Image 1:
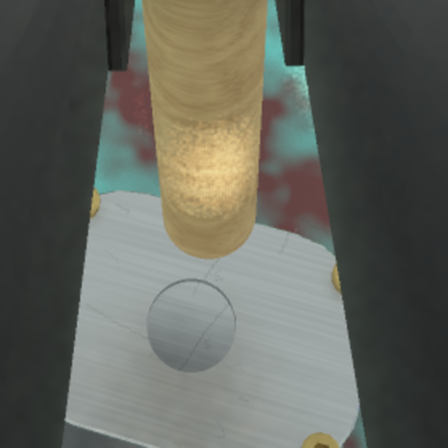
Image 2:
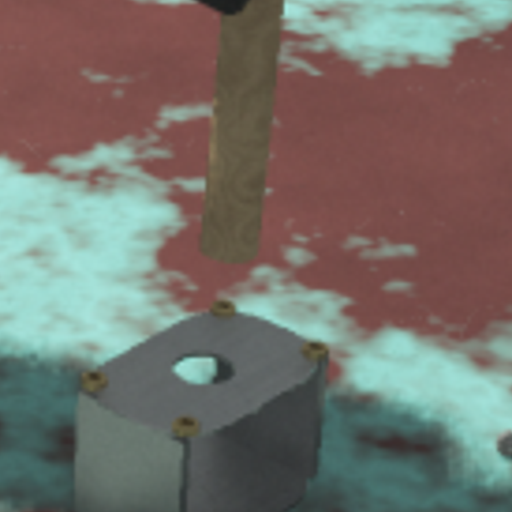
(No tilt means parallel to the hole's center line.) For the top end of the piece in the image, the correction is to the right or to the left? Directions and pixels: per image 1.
right
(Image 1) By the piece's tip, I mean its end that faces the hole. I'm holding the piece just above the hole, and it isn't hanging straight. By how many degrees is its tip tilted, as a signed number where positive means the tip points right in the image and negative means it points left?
3.5°
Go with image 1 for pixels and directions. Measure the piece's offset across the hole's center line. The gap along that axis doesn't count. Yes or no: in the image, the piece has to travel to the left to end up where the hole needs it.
Yes
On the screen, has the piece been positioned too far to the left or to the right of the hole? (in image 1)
It has been positioned too far to the right.
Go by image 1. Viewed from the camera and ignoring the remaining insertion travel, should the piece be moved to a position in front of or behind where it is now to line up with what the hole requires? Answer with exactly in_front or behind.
in_front
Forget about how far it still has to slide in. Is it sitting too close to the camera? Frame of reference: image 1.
No
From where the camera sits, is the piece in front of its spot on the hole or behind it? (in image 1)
behind
